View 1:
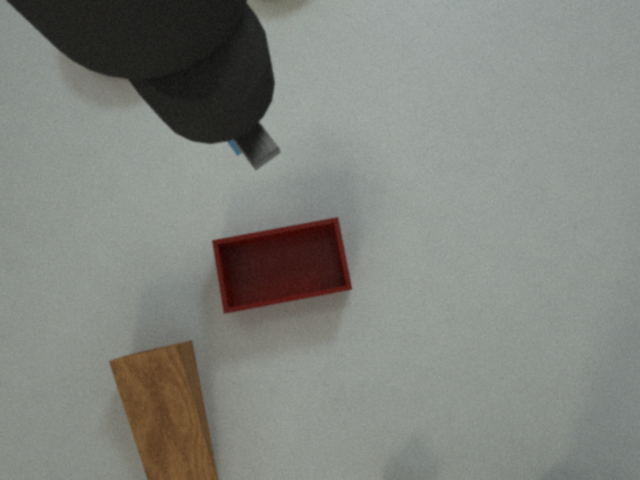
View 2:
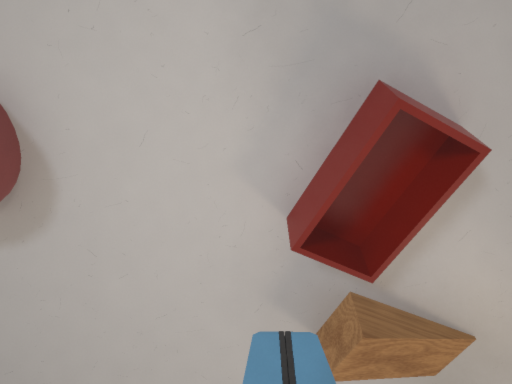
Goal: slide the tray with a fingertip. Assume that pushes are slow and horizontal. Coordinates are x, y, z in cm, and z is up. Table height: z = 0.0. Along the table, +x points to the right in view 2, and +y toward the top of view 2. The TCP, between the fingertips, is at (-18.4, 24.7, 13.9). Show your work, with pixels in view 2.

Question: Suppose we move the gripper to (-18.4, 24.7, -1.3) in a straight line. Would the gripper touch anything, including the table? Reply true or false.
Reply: Path of the gripper's tip: (284, 337) to (266, 132)
Height above the table: 13.9 cm to -1.3 cm
After 14.0 cm, a finger hits the table at (269, 136).
Answer: true
